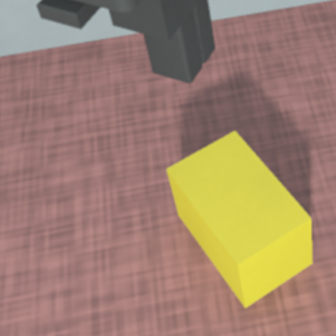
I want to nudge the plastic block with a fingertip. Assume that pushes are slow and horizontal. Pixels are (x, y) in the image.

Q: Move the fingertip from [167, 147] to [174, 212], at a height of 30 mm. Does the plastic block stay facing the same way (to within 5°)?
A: No.
